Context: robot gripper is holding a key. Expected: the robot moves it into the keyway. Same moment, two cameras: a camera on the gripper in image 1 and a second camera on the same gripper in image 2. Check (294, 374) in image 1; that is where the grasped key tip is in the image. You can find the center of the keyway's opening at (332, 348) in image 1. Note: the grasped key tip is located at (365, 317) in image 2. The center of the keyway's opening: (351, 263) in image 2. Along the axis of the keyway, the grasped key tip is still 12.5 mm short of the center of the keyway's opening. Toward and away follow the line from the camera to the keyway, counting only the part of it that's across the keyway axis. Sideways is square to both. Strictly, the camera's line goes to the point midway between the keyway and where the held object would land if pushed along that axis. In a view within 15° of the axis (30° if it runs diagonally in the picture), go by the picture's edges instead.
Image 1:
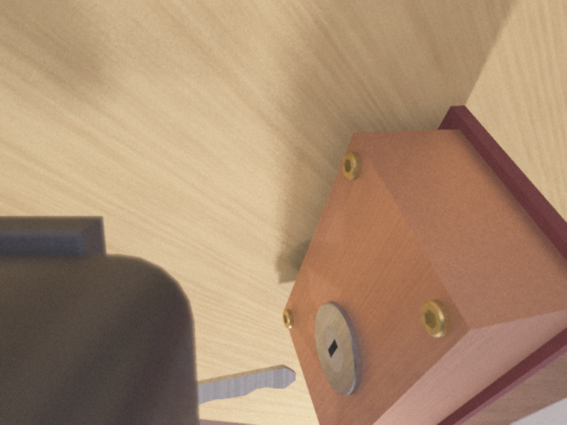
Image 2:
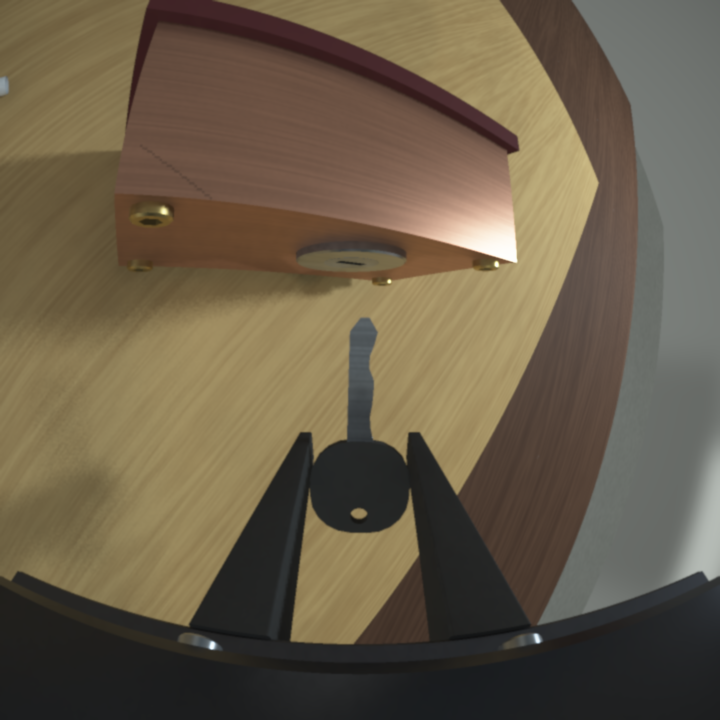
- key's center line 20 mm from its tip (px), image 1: (217, 390)
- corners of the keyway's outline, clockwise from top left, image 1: (334, 338), (338, 346), (330, 358), (327, 349)
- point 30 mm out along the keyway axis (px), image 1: (223, 370)
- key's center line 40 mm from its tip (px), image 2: (359, 497)
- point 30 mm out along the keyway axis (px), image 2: (351, 397)
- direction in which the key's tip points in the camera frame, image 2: [0.03, -1.00, -0.04]
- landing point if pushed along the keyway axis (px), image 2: (365, 259)
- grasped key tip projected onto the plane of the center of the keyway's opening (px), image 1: (338, 365)
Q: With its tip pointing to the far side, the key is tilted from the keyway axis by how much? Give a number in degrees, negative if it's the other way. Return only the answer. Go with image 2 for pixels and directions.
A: +1
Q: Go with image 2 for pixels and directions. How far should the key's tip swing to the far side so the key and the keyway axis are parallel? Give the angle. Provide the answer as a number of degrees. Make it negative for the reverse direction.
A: -1
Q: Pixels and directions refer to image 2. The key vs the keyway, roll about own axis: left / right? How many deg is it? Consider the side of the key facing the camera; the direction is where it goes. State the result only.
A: left, 35 degrees
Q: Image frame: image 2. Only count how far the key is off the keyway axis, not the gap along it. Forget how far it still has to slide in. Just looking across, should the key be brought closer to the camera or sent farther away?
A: farther away
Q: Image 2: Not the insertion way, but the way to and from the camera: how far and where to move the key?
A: 3.5 mm farther from the camera
